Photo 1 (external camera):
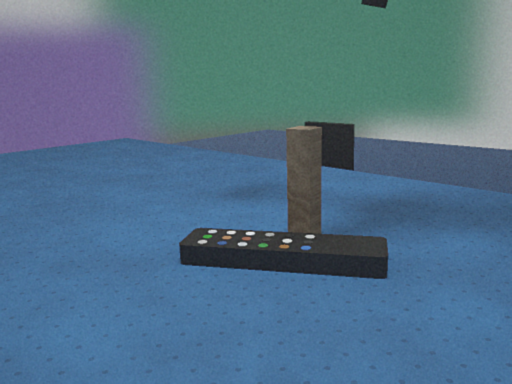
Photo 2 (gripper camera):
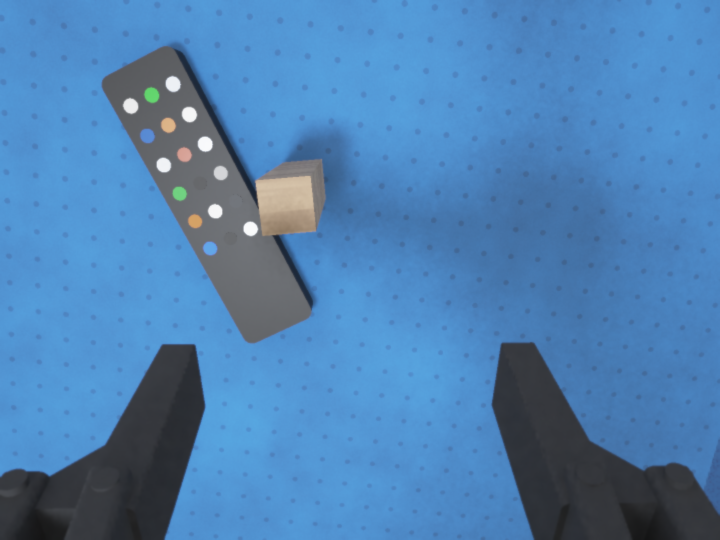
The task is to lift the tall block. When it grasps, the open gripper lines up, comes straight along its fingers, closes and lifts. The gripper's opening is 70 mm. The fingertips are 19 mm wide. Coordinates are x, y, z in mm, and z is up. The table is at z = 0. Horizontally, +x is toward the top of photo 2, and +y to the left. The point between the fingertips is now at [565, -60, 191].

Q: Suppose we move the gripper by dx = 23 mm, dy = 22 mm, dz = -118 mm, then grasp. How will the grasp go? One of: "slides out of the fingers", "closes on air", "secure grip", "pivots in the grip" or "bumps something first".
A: secure grip

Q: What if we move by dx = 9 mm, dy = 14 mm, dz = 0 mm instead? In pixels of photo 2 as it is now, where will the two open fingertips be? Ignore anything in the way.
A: [137, 340] and [439, 338]

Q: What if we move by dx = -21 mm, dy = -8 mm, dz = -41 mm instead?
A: [264, 382] and [487, 381]

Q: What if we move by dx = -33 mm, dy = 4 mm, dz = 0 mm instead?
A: [195, 500] and [473, 497]

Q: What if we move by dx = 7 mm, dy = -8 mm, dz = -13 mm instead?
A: [241, 330] and [514, 328]

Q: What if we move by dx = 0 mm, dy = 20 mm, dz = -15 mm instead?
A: [137, 353] and [405, 351]

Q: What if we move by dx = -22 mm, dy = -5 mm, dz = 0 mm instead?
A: [226, 460] and [510, 457]

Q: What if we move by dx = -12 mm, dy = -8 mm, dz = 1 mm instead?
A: [238, 426] and [528, 424]

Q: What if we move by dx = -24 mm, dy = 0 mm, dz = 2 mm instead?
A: [205, 471] and [492, 468]
